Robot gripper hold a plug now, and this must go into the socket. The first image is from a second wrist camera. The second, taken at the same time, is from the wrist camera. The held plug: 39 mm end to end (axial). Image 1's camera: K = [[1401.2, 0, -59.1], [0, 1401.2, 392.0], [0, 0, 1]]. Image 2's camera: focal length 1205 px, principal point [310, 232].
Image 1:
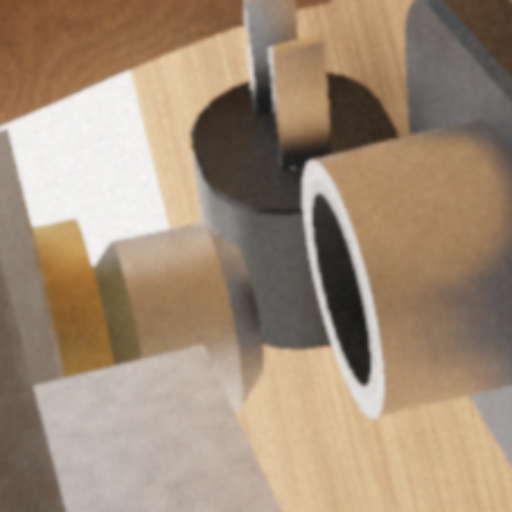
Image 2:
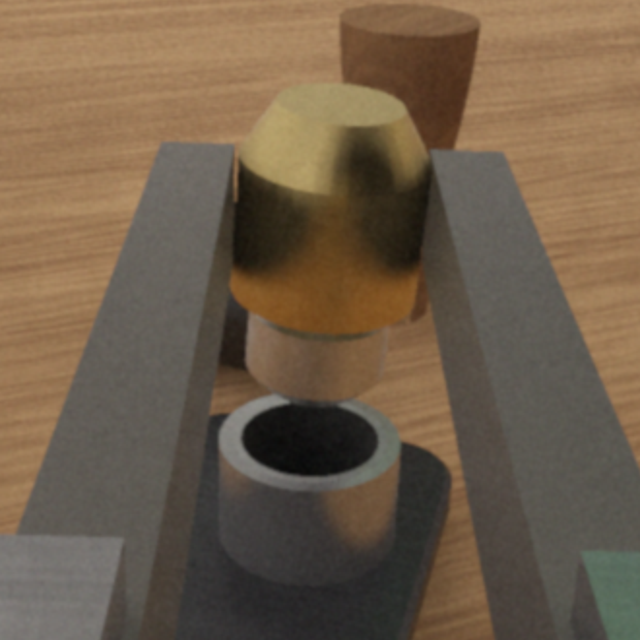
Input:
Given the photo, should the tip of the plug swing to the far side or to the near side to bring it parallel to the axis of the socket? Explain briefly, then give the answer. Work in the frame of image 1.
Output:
If it were straight, the plug would be seen about 83° from end-on
It's seen about 80° from end-on
Its tail end leans 83 - 80 = 3° to the near side, so its tip points to the far side
So: Near side
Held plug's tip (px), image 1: [245, 311]
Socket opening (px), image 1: [340, 290]
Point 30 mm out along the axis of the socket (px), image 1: [30, 366]
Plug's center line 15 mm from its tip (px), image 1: [89, 343]
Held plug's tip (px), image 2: [312, 380]
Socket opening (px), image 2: [309, 437]
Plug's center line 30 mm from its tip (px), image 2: [334, 172]
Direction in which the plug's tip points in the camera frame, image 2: [-0.09, 0.90, 0.42]
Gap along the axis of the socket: 9.0 mm
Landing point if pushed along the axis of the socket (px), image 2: [310, 437]
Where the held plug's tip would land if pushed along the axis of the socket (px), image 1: [340, 288]
